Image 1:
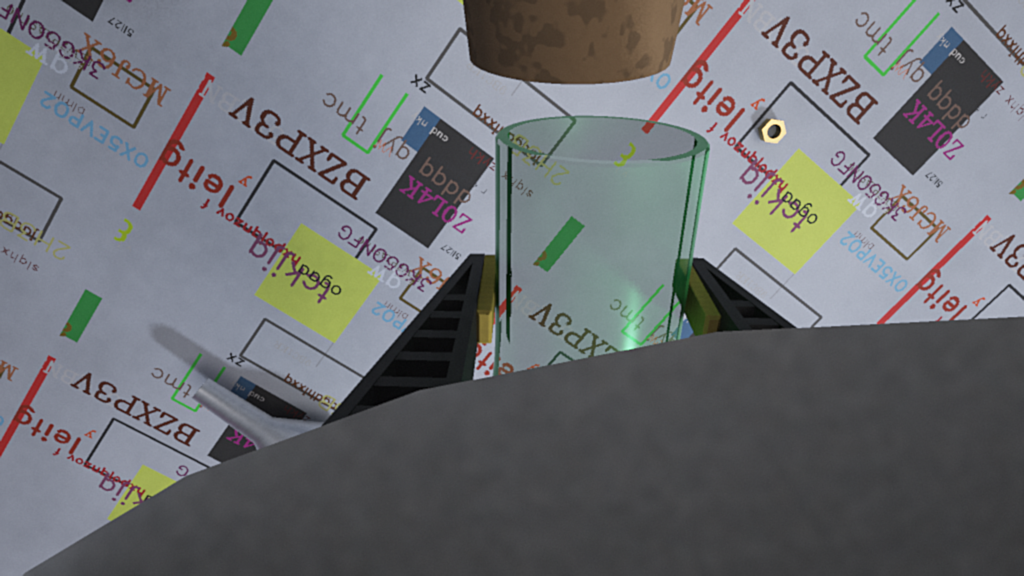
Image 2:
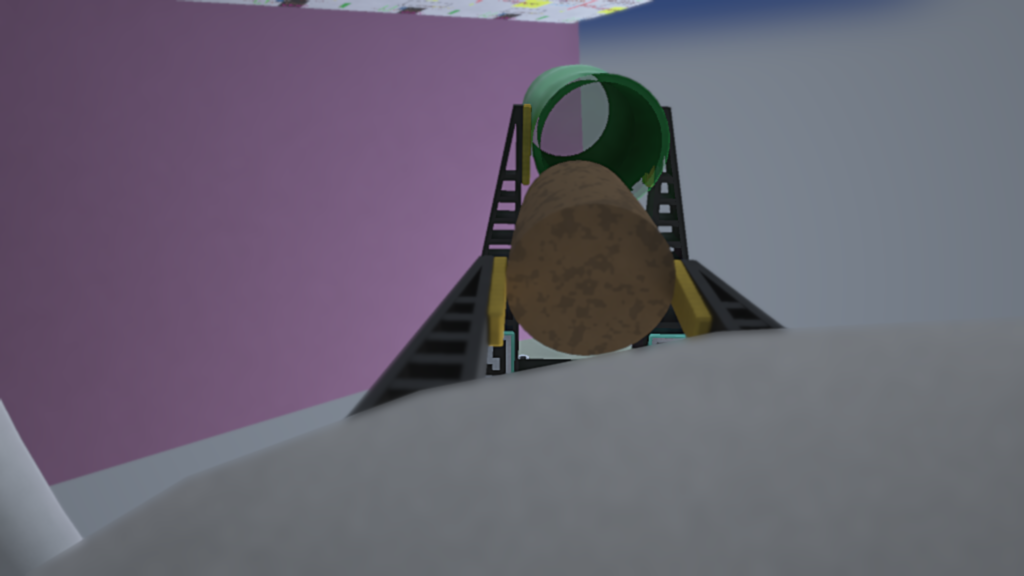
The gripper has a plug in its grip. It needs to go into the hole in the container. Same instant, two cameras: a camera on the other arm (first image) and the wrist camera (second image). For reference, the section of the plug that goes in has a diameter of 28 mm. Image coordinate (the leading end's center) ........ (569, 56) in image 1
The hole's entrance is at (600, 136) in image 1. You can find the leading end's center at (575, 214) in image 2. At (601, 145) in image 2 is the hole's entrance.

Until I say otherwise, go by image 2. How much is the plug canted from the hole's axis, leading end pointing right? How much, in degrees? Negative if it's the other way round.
1
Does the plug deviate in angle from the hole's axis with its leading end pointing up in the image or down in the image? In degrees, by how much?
Up, 7 degrees
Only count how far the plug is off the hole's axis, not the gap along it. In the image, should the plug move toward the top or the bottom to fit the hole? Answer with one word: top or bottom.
top
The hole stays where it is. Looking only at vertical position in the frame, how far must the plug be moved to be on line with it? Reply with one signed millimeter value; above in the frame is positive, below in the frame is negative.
+13.9 mm
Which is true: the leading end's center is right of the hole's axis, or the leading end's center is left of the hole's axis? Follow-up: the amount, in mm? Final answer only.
Left, 6.6 mm
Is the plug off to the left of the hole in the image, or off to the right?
It's off to the left.
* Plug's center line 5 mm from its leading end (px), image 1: (571, 13)
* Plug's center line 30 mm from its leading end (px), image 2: (587, 271)
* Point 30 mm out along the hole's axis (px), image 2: (620, 163)
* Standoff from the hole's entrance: 13.0 mm
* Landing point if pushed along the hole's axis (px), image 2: (571, 203)
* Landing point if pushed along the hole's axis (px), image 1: (563, 159)
